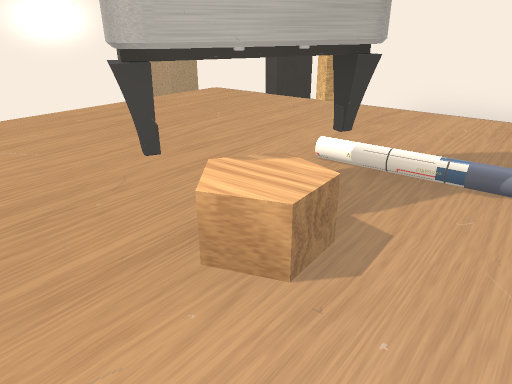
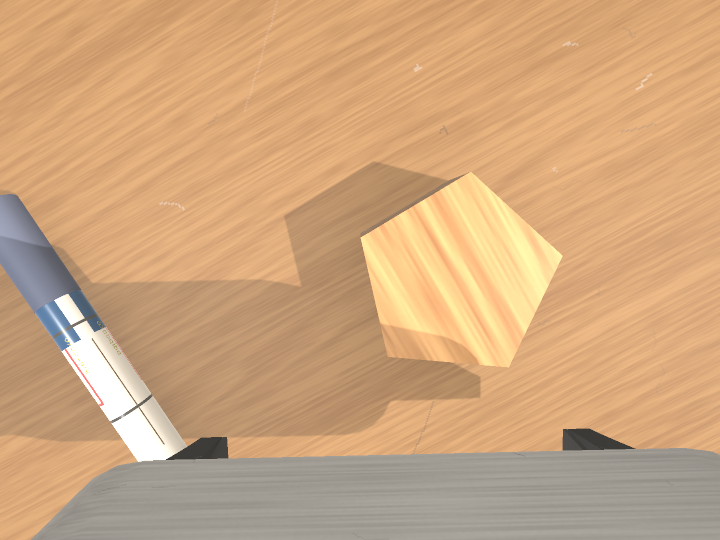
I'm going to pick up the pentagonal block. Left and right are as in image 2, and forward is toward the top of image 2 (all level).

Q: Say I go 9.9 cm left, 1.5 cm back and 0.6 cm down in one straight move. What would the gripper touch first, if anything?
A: Nothing
